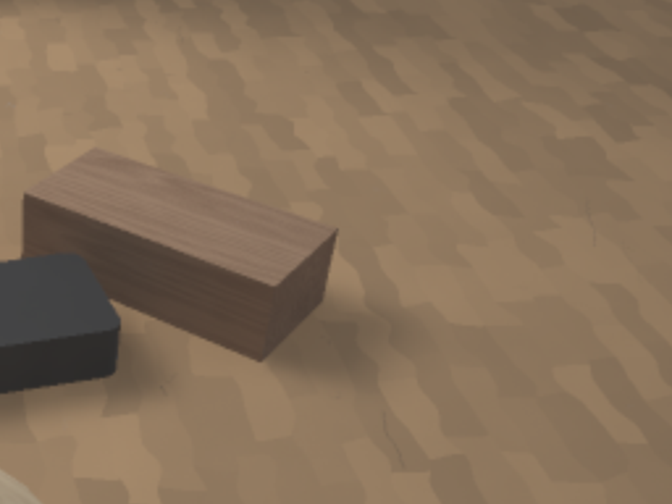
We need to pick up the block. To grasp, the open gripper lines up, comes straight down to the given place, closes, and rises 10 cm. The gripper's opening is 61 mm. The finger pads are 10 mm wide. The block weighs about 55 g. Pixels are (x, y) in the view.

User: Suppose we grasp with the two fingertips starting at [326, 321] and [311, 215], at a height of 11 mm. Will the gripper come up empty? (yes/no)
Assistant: yes
